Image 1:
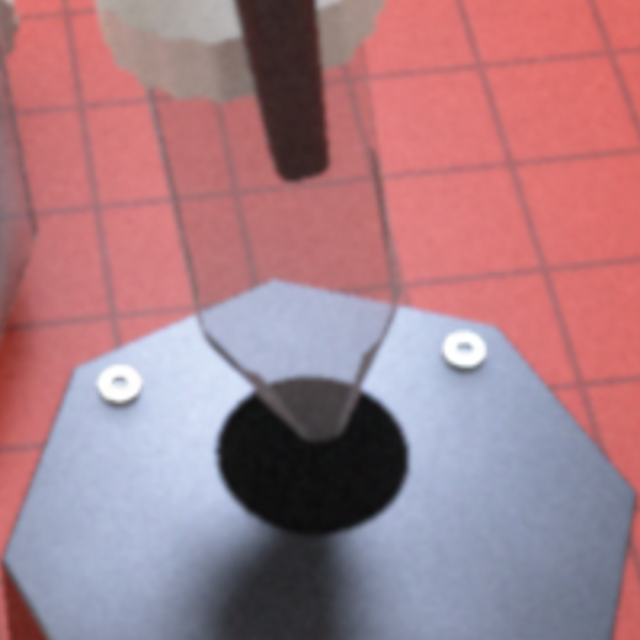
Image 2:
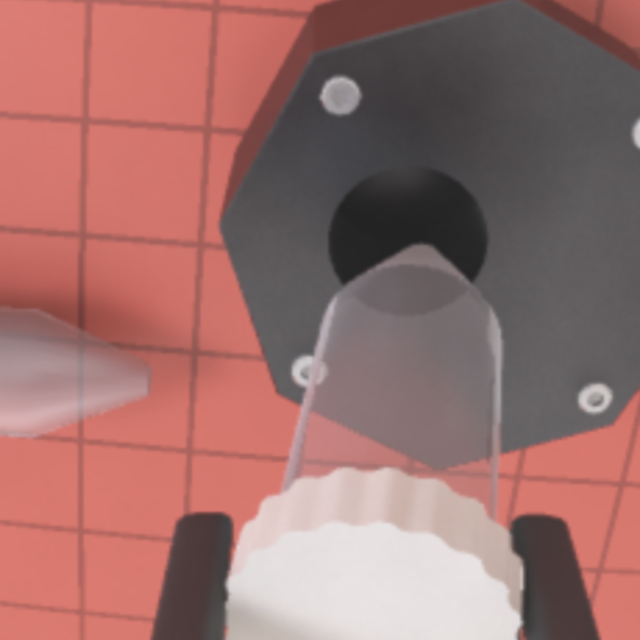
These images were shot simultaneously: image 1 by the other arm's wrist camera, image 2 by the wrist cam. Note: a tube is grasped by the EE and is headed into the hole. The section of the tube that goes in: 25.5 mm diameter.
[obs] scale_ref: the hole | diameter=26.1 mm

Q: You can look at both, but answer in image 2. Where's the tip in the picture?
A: (421, 262)

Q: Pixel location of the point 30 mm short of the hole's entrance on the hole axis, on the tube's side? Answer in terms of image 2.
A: (421, 320)

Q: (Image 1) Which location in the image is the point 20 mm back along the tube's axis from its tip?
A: (300, 316)

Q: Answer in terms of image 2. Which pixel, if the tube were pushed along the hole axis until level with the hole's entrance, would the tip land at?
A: (417, 240)

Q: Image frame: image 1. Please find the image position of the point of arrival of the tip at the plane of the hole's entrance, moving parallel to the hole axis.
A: (317, 462)

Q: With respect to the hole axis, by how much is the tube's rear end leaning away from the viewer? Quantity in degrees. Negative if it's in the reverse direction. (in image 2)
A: 6

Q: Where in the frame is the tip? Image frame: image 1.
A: (320, 422)

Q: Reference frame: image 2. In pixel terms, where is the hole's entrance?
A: (408, 242)

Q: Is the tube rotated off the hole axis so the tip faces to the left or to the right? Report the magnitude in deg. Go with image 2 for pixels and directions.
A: 9° right

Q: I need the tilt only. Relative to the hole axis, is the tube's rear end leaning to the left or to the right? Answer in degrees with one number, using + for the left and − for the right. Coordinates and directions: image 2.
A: 9

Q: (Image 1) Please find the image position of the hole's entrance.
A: (312, 453)

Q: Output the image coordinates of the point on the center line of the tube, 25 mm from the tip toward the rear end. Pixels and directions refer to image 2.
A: (409, 351)

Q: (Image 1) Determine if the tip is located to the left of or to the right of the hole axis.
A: Right
